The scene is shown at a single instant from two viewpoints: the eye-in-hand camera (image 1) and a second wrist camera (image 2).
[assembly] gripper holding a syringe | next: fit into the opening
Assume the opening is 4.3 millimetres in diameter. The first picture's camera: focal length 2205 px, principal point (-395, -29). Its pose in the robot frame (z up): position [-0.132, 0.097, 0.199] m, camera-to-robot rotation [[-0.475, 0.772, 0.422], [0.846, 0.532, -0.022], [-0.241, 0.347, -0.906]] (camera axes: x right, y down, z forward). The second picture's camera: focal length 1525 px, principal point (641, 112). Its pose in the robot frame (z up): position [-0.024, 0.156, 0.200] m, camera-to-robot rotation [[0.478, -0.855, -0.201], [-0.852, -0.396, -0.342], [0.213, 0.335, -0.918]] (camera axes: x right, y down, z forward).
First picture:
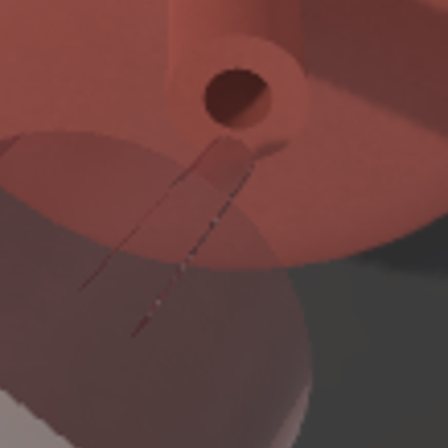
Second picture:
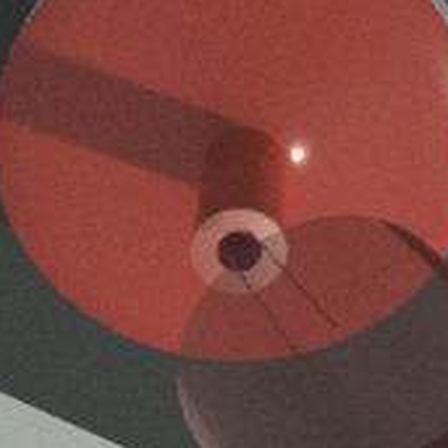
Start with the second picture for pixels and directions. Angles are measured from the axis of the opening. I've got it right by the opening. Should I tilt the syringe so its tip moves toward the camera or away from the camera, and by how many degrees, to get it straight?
Tip toward the camera, 3°
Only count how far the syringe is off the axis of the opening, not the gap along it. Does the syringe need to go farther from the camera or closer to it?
Farther from the camera, by 3 mm.
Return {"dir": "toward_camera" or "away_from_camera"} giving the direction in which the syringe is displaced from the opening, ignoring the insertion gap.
{"dir": "toward_camera"}
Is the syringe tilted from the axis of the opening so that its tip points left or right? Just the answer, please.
left
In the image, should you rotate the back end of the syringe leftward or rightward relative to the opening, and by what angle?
Leftward, 18°
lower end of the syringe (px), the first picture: (229, 159)
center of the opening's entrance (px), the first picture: (238, 99)
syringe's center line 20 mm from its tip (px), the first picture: (123, 293)
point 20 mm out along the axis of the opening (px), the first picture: (244, 238)
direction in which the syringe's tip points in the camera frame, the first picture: [0.53, -0.31, 0.79]
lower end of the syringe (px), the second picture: (238, 243)
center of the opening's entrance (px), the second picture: (238, 251)
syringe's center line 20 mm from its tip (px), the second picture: (307, 329)
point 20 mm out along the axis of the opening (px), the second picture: (231, 350)
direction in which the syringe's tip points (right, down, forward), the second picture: [-0.50, -0.29, 0.82]
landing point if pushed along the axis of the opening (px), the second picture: (239, 227)
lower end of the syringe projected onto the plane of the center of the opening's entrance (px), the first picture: (228, 134)
